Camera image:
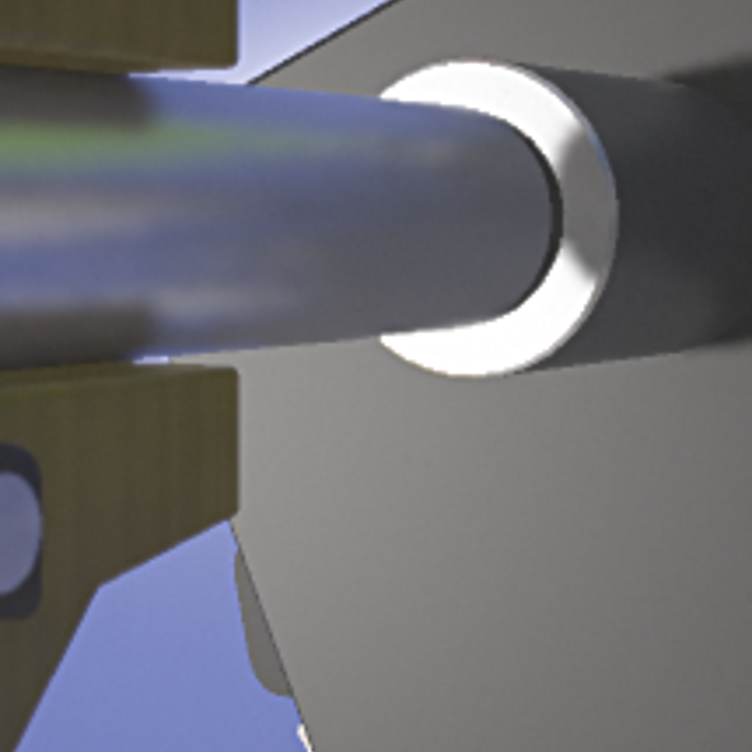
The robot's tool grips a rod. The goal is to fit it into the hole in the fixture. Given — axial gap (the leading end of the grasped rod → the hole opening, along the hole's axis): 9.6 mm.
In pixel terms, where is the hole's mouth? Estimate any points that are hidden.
[462, 218]

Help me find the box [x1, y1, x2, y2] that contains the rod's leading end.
[365, 118, 543, 316]

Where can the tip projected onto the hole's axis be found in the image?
[392, 218]

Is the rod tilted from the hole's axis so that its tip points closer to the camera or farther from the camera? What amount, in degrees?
0°

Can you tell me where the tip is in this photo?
[451, 217]

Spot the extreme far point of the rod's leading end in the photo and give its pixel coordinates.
[365, 217]

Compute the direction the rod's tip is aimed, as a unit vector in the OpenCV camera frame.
[0.61, 0.00, 0.79]

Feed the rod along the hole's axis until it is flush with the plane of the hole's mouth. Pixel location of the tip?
[520, 217]

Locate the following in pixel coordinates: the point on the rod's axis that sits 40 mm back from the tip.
[58, 217]

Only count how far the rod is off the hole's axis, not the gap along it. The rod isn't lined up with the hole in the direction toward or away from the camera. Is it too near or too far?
Too near

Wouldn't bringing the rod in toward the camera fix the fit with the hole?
No
